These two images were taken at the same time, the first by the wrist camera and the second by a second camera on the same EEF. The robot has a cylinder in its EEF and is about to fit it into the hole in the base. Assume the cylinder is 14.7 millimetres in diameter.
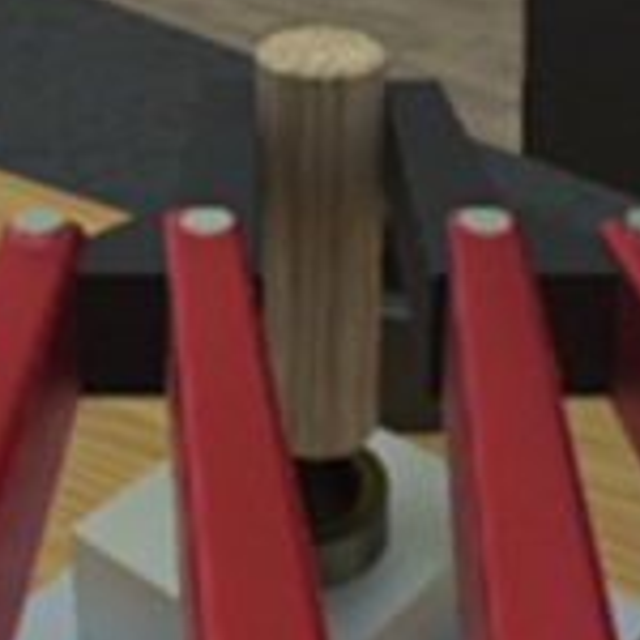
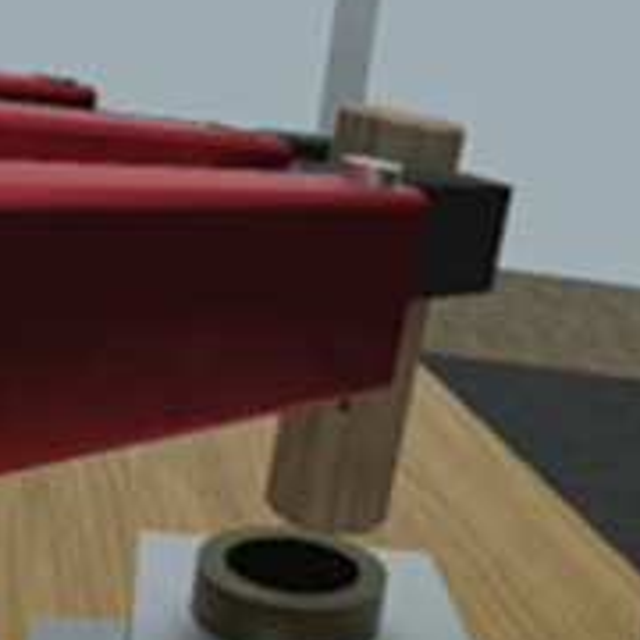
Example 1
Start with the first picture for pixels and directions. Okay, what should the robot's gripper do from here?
Swing the cylinder's back end 2.2° left, pivoting on its tip. Move the cylinder 3 mm left and 1 mm to the near side. Then slide it straight in.
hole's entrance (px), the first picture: (294, 483)
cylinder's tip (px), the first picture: (315, 424)
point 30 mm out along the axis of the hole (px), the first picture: (286, 259)
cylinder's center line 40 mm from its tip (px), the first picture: (319, 112)
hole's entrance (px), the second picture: (292, 564)
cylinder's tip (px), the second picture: (324, 511)
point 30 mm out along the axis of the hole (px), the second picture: (328, 319)
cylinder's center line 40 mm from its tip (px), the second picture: (390, 180)
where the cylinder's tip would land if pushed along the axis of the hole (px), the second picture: (315, 570)
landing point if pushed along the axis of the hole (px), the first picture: (316, 477)
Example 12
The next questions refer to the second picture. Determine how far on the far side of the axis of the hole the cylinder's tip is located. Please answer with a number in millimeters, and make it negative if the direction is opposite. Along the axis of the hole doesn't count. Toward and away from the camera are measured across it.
-1
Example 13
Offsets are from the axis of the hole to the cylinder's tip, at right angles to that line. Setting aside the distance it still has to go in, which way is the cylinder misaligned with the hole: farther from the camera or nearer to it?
Nearer
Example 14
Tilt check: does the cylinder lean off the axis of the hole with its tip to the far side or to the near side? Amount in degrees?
far side, 0.2°
